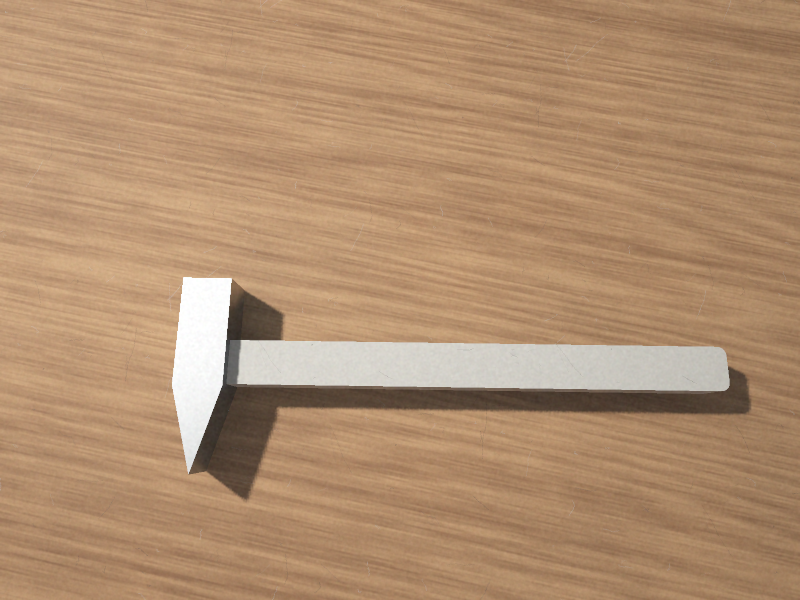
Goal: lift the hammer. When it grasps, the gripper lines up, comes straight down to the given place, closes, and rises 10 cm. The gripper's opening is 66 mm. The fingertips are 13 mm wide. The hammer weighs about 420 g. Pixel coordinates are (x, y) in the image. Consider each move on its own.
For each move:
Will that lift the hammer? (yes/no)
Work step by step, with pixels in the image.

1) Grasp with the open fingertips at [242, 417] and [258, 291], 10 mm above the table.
Way in: clear.
The fingers overlap it by 8 mm from their tips.
Width at the pads: 22 mm
Once gripped, the pads press on it head-on.
Weight: about 420 g
Center of mass: [247, 358], 2 mm horizontally from the middle of where it's gripped
The pads can hold that.
Answer: yes

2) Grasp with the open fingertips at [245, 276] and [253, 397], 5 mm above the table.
Way in: clear.
The fingers overlap it by 19 mm from their tips.
Width at the pads: 54 mm
Once gripped, the pads press on it about 10° from head-on.
Weight: about 420 g
Center of mass: [247, 358], 13 mm horizontally from the middle of where it's gripped
The pads can hold that.
Answer: yes
